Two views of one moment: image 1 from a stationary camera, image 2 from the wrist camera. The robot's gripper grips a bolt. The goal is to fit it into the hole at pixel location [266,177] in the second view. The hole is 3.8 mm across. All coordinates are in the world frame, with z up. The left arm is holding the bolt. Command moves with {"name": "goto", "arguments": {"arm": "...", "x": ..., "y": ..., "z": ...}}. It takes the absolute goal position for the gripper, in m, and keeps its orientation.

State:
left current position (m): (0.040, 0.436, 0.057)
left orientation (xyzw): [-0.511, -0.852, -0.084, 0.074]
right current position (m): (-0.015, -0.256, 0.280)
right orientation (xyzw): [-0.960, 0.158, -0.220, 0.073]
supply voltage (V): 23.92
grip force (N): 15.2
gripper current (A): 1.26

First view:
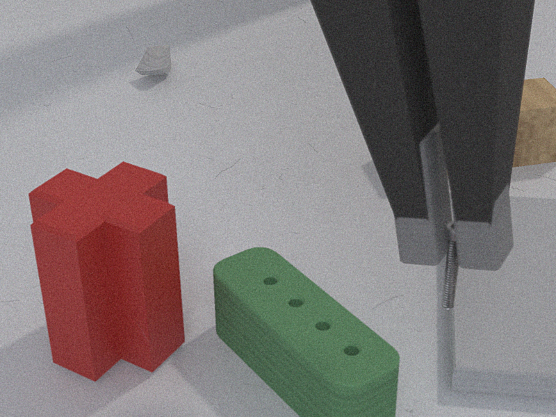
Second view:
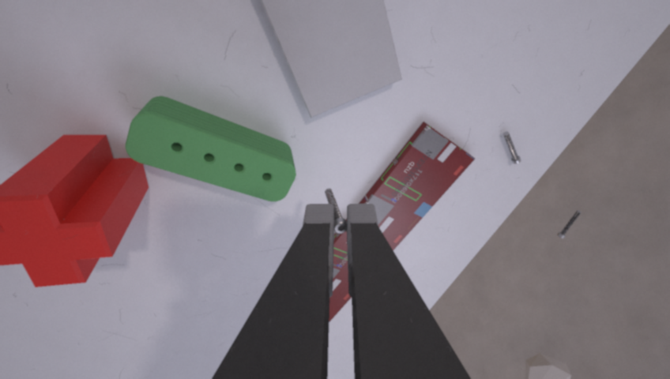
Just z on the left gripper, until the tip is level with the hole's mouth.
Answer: {"name": "goto", "arguments": {"arm": "left", "x": 0.040, "y": 0.436, "z": 0.038}}
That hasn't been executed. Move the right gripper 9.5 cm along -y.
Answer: {"name": "goto", "arguments": {"arm": "right", "x": -0.015, "y": -0.351, "z": 0.280}}
